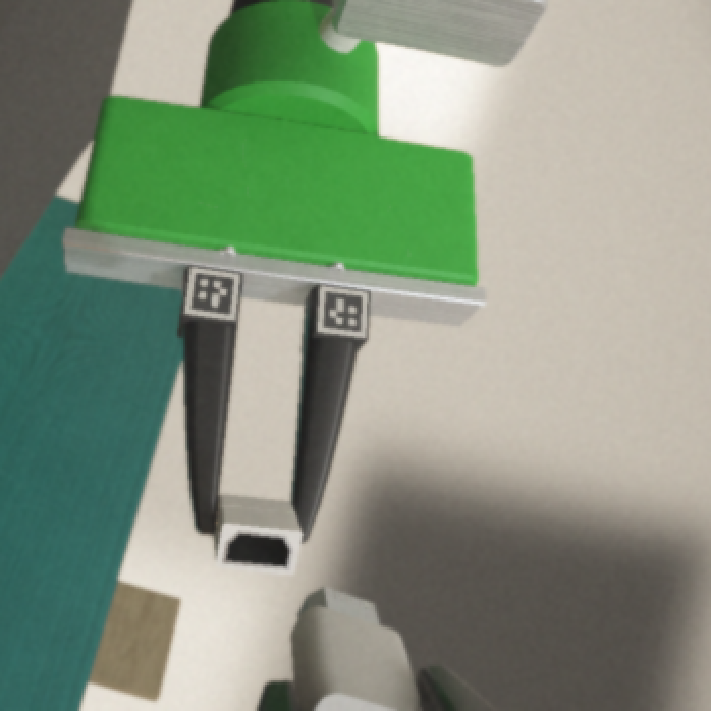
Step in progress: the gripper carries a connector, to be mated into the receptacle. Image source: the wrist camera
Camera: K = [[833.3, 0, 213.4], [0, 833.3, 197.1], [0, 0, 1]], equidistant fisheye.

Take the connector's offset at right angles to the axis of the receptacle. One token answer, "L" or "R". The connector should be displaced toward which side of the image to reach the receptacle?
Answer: L
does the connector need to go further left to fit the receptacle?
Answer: yes
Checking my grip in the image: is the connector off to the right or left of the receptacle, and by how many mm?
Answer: Right, 13.8 mm
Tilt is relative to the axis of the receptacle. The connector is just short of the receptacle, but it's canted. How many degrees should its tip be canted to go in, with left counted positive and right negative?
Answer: +5°
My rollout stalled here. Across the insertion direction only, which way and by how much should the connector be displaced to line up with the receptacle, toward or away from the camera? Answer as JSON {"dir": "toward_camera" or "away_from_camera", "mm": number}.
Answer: {"dir": "away_from_camera", "mm": 5.4}
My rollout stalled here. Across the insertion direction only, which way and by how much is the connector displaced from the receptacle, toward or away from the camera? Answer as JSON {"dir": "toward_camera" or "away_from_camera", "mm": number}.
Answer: {"dir": "toward_camera", "mm": 5.4}
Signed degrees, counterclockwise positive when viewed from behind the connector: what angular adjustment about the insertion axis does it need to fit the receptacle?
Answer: +15
